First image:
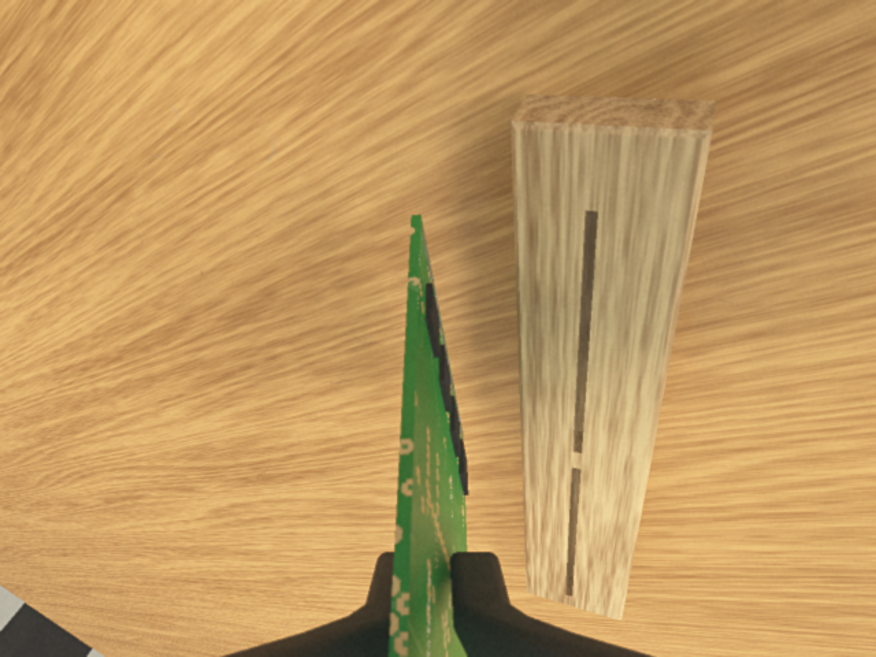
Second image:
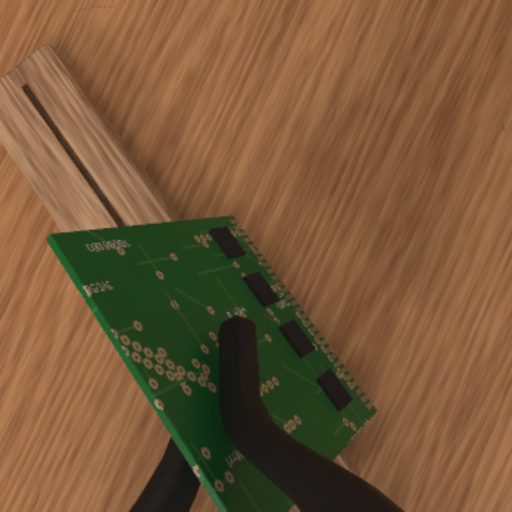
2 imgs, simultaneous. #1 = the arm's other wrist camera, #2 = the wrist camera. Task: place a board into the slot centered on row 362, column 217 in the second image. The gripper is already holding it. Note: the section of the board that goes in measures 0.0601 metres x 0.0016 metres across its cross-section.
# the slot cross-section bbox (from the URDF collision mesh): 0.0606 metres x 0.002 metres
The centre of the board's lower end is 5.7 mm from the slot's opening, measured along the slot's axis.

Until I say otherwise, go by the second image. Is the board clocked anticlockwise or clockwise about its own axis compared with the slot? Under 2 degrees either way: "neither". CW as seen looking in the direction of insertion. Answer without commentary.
neither
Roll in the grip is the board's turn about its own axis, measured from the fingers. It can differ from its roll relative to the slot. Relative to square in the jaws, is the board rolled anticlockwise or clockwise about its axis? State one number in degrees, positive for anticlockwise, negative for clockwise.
8
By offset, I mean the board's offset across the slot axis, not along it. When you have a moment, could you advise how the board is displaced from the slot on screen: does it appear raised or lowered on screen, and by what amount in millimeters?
Raised, 14.0 mm
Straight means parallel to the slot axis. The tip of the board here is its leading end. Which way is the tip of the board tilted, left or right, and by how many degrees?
Right, 19 degrees
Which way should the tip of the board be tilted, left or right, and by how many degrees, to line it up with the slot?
Left, 19 degrees
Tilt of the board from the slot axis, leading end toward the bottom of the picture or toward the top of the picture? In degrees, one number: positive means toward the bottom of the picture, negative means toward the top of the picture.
-8
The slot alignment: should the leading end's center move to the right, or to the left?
Left
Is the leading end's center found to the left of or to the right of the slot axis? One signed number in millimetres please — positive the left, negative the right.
-22.0
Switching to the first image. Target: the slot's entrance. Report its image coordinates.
(583, 352)
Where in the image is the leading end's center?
(441, 342)
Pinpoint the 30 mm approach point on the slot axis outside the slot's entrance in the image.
(545, 482)
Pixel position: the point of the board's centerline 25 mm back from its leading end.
(442, 453)
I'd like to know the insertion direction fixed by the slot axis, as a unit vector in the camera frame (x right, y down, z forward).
[0.35, -0.65, 0.68]
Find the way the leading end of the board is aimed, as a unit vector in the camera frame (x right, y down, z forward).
[0.00, -0.71, 0.70]
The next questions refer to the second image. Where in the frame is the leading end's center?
(299, 310)
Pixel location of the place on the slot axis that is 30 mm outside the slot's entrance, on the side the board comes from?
(194, 377)
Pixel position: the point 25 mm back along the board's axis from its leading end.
(257, 329)
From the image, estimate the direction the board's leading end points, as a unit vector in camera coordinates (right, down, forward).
[0.47, -0.05, 0.88]
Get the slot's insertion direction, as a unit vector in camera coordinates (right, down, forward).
[0.16, 0.10, 0.98]
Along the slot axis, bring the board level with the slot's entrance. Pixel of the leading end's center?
(301, 309)
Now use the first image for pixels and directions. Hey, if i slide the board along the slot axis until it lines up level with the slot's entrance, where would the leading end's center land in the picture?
(451, 323)
